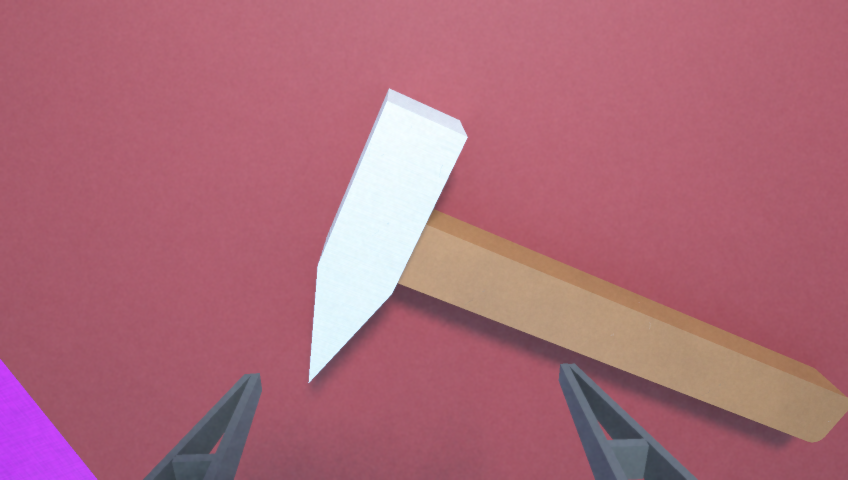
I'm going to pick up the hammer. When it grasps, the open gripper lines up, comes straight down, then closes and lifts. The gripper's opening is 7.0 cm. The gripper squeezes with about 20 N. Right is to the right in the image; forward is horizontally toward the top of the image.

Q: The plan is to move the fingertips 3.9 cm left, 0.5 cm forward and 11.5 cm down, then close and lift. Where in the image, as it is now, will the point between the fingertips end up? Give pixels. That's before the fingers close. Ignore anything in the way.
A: [311, 200]

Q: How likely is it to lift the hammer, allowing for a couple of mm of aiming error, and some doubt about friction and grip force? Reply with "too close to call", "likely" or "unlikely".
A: unlikely

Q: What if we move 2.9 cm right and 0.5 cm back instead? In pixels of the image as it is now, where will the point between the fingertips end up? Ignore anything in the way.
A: [530, 391]

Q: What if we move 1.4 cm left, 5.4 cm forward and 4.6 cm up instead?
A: [303, 240]

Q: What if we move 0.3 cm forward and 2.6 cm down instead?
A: [409, 310]

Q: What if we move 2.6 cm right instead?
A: [520, 374]

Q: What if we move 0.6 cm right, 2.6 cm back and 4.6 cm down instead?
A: [428, 357]

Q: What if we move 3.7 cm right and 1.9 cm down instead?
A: [549, 330]

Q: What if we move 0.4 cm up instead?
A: [411, 386]

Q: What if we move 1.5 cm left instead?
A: [346, 378]
